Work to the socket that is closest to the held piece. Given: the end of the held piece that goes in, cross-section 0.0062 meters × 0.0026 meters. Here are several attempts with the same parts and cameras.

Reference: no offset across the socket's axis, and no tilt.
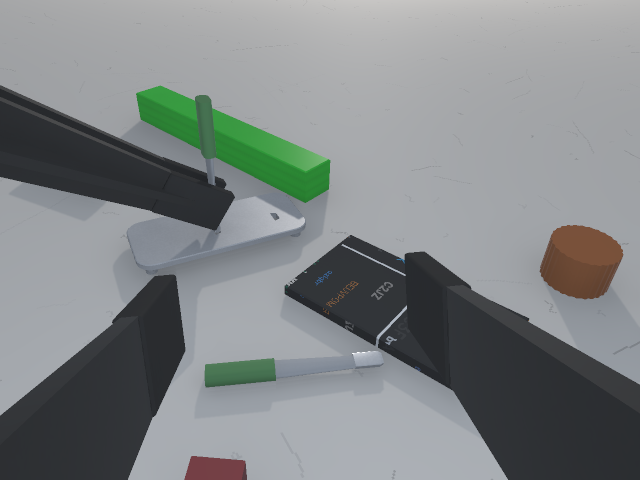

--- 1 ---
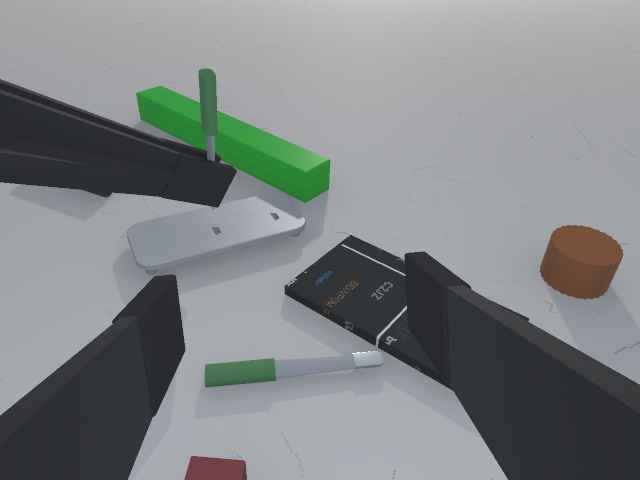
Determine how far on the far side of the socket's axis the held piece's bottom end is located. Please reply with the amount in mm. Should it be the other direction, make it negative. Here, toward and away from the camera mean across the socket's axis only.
1.3

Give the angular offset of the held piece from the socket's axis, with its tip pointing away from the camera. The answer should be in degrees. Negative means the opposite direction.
6
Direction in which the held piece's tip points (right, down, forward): [-0.10, 0.74, 0.67]

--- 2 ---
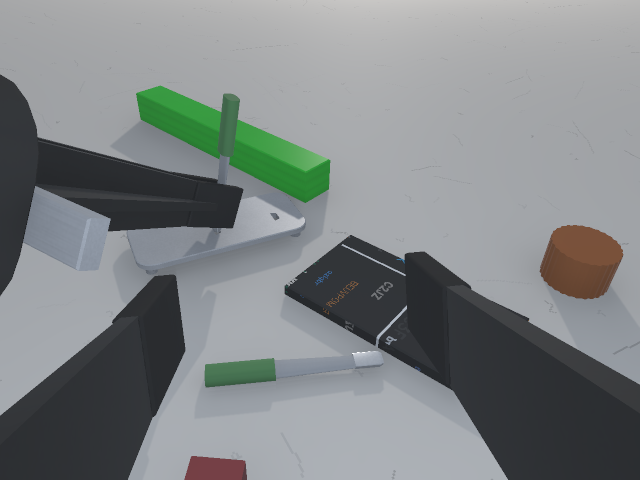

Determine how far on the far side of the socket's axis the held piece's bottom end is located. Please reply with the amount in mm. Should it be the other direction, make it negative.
0.0

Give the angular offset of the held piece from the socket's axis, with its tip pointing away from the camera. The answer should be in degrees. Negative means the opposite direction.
-2
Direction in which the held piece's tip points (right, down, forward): [-0.20, 0.83, 0.53]

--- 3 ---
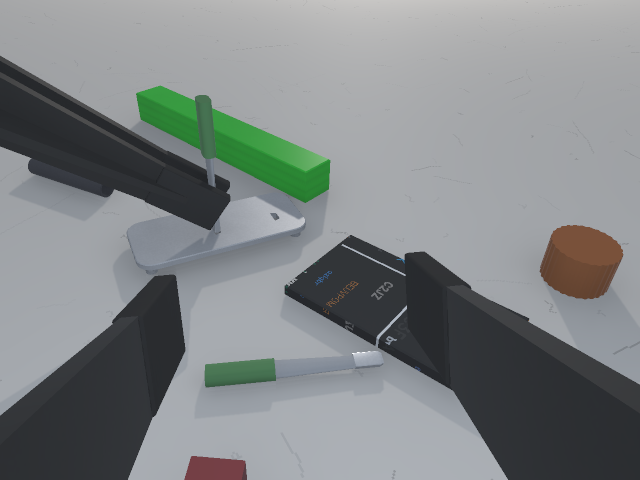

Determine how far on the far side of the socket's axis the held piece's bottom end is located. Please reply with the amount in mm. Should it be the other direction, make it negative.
0.0

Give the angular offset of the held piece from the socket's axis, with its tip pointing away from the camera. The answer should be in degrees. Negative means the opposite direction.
0
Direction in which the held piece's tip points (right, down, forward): [-0.03, 0.80, 0.60]

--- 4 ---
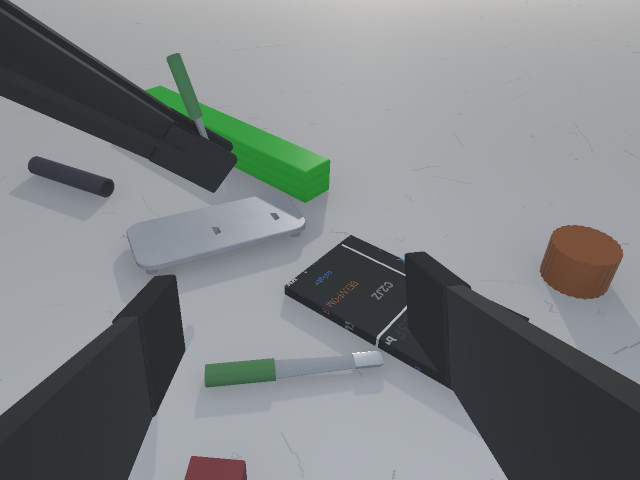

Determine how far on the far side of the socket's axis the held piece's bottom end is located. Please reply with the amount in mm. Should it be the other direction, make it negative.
1.0

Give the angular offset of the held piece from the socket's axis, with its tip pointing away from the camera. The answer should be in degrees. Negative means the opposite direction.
-4
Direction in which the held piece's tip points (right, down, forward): [0.23, 0.79, 0.57]

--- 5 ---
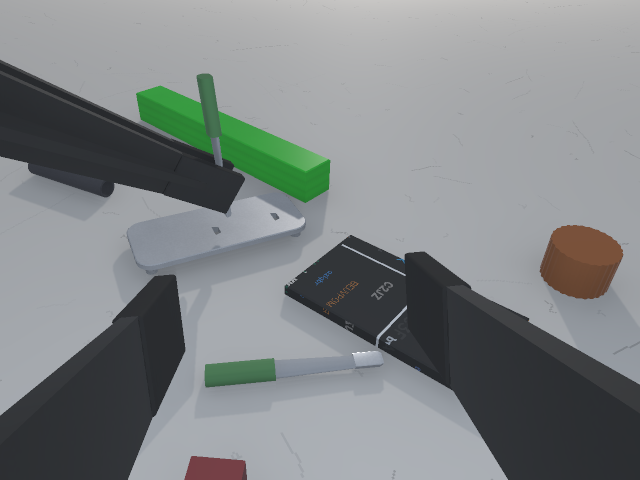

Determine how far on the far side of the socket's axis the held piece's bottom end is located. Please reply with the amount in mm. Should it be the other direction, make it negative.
1.3

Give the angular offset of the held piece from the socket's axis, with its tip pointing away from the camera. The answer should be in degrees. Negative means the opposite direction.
-5
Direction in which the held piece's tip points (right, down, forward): [0.05, 0.84, 0.54]

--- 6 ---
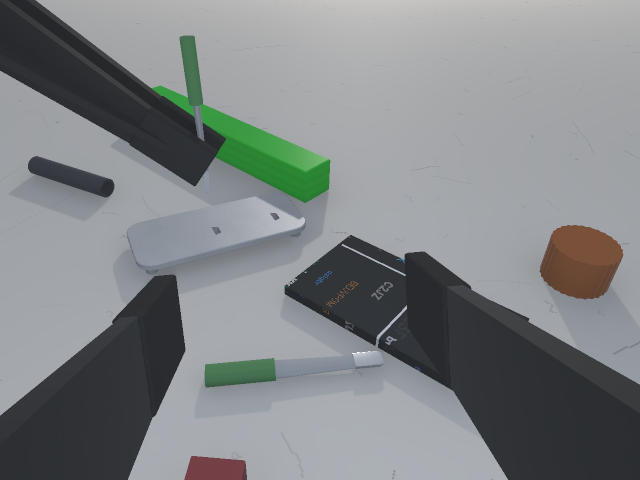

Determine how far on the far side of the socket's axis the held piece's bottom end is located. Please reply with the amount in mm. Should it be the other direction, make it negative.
-2.7

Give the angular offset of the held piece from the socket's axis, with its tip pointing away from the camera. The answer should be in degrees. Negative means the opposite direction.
-3
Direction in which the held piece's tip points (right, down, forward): [0.01, 0.83, 0.56]

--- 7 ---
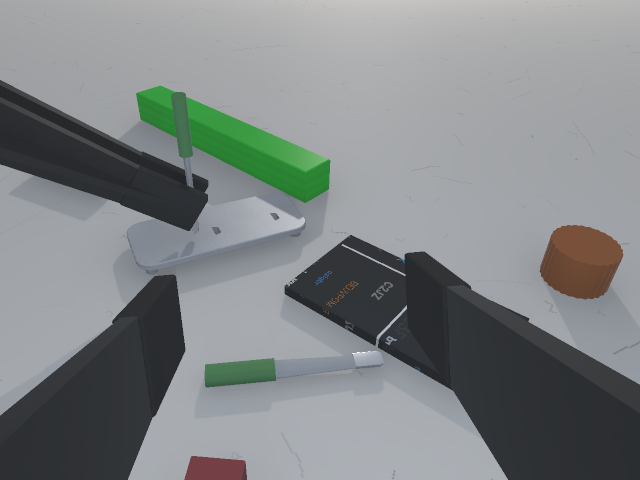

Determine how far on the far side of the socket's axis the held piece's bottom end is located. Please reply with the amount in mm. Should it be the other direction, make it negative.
-2.4

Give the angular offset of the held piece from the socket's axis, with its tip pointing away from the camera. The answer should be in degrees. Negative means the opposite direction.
0
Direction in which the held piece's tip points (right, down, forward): [-0.03, 0.80, 0.60]
